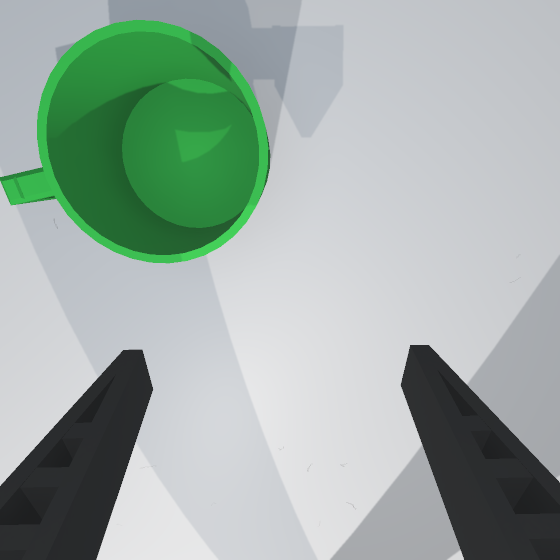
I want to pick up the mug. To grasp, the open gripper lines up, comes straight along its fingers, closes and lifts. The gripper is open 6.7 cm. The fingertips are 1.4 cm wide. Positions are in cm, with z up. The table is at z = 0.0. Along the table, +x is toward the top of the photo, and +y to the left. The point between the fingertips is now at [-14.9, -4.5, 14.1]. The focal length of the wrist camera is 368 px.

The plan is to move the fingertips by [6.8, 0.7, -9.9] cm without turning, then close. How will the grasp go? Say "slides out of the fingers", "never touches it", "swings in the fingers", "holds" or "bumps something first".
holds

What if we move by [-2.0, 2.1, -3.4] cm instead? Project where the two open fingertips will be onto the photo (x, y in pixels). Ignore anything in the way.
[126, 371] and [311, 368]

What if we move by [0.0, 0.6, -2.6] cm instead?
[155, 329] and [360, 326]
